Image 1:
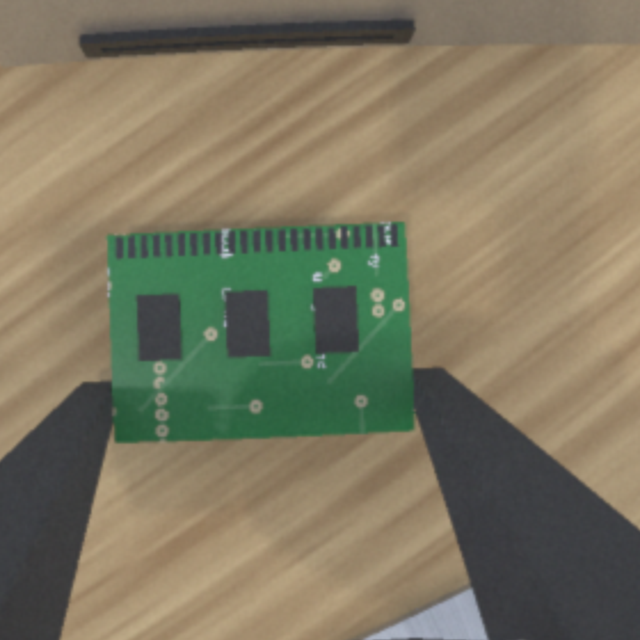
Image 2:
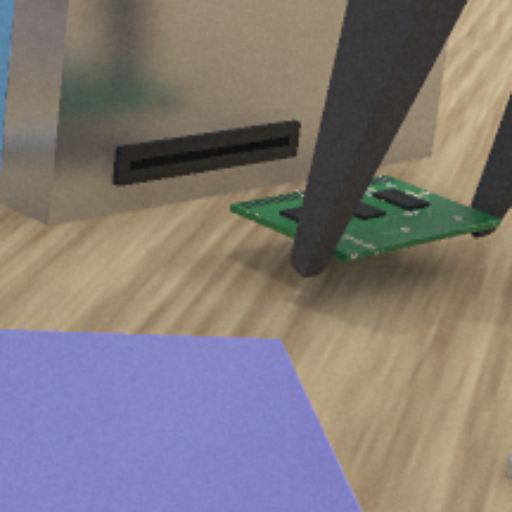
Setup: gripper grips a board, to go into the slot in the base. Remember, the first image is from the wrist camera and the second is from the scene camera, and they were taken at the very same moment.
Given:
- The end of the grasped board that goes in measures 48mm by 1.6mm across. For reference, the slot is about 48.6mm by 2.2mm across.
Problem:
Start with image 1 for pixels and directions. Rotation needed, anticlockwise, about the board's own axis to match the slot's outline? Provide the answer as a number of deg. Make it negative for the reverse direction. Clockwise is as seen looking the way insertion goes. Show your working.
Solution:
Across its leading end, its midline runs from [110, 235] to [401, 222]
Matched to the slot, that would run from [110, 235] to [401, 222]
So it's rolled about 0°
Answer: 0
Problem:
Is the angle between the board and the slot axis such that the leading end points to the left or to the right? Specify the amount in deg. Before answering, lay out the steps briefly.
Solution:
Leading end at [256, 228]
30 mm back along its center line: [263, 416]
If it were straight, that would be at [263, 416]
The difference has a component of 0.2 px to the right
At about 6.29 px/mm, that's 0.2 / 6.29 = 0.0 mm
Its rear end leans asin(0.0 / 30) = 0° that way
Answer: 0 deg
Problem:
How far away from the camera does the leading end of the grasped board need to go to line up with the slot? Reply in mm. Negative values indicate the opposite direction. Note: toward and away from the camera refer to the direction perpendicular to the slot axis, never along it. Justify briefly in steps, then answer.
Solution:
Image 1: leading end at [256, 228], slot at [247, 42]
Image 2: leading end at [310, 192], slot at [213, 152]
Let g be the gap along the axis, d the offset away from image 1's camera, and s the offset to the right in image 1
s ≈ 0.0 mm
In image 1 it looks 29.7 mm out along the axis: 0.96 g + 0.29 d = 29.7
In image 2 it looks -0.2 mm across the axis (down is positive): 0.92 d - 0.39 s = -0.2
Solving: g = 31.0 mm, d = -0.2 mm
Answer: +0.2
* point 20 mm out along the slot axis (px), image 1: [253, 160]
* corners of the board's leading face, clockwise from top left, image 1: [109, 234], [402, 221], [401, 222], [111, 235]
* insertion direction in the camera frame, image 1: [-0.04, -1.00, 0.07]
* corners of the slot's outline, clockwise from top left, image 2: [130, 161], [289, 136], [288, 145], [129, 170]
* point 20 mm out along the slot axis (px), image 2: [274, 178]
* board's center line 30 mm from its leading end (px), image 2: [414, 234]
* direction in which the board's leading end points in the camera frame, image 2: [-0.72, -0.27, 0.64]
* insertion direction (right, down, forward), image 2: [-0.72, -0.27, 0.64]
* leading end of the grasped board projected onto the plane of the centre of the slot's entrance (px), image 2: [213, 151]
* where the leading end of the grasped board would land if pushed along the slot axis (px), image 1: [247, 41]
